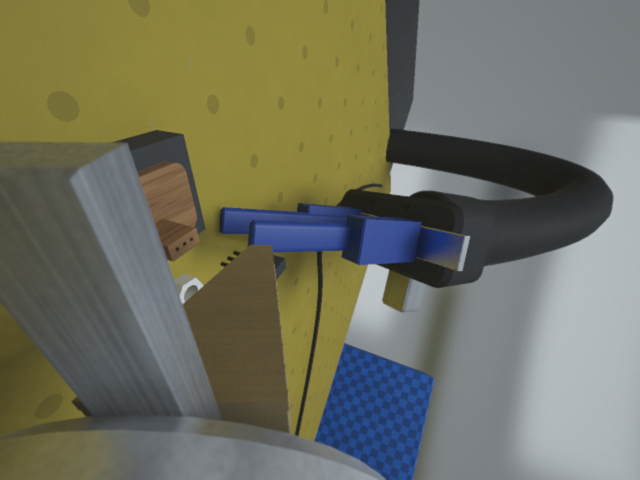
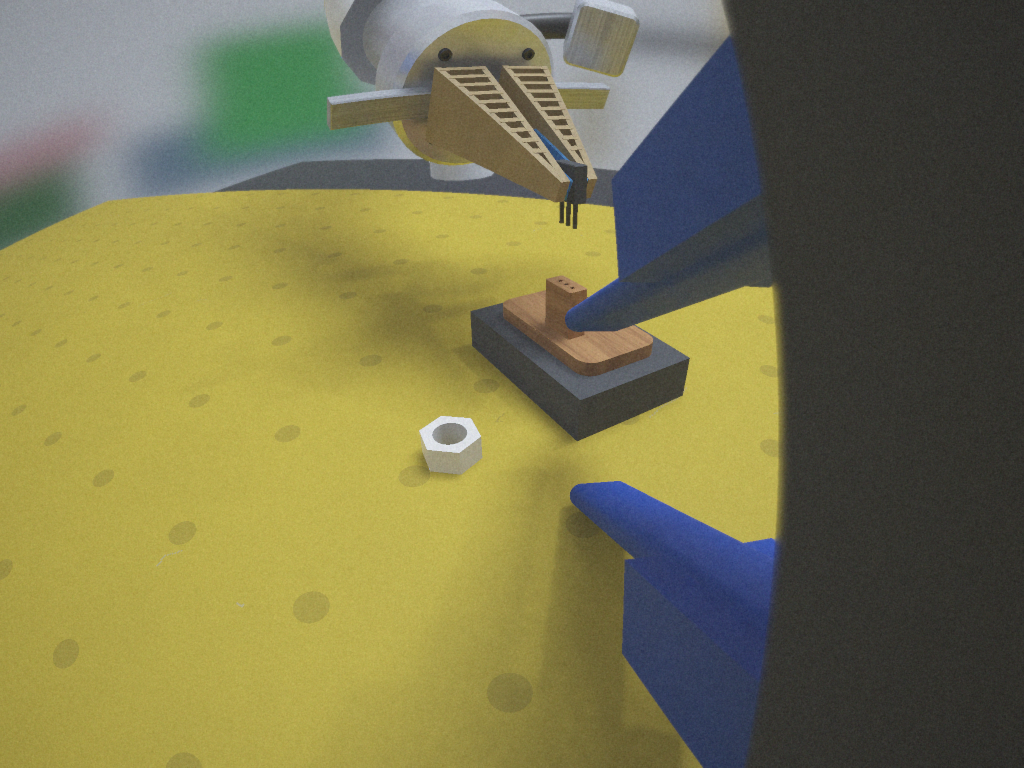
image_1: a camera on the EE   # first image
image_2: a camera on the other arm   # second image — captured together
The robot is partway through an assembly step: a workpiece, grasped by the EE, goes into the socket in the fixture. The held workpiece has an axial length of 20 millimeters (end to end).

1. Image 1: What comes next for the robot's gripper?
It's lined up and straight, so guide it straight in.
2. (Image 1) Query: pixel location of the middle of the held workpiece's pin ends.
(227, 258)
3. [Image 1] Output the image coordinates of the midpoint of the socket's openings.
(184, 244)
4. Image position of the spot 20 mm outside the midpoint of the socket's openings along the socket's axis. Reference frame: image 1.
(228, 257)
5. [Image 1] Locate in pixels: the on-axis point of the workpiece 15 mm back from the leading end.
(264, 269)
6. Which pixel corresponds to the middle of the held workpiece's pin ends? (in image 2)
(568, 225)
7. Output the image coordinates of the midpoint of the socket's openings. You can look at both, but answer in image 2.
(566, 283)
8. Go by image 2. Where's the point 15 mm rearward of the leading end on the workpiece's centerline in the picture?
(569, 179)
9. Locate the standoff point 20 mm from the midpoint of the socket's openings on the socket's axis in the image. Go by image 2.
(568, 225)
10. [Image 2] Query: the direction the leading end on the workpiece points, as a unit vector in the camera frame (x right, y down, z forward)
[0.01, 0.84, 0.55]
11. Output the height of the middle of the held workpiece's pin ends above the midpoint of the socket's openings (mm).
19.9
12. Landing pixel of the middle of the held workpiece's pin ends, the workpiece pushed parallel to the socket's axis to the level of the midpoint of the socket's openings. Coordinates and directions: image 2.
(566, 283)
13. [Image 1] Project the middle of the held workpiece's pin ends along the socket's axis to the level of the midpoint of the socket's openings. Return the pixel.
(184, 244)
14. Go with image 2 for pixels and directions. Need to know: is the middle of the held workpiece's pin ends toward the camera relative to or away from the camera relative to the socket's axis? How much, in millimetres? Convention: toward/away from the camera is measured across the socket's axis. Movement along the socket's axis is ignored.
0.0 mm
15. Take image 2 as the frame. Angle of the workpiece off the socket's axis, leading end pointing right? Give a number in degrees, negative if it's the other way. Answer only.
0
